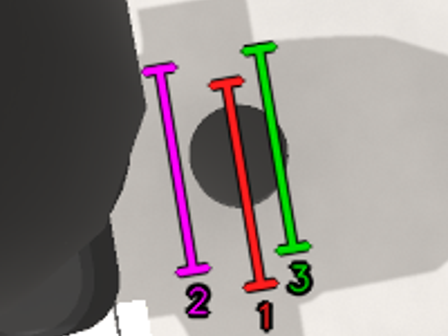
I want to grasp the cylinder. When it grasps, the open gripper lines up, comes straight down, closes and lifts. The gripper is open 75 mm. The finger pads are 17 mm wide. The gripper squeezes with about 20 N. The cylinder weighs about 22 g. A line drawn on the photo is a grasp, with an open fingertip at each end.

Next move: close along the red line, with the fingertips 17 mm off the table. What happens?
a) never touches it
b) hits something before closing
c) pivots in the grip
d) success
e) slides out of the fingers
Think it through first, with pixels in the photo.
Open fingertips: [226, 83] and [260, 285]
Way in: clear.
The fingers overlap it by 7 mm from their tips.
Width at the pads: 35 mm
Once gripped, the pads press on it head-on.
Weight: about 22 g
Center of mass: [239, 157], 0 mm horizontally from the middle of where it's gripped
The pads can hold that.
Answer: d
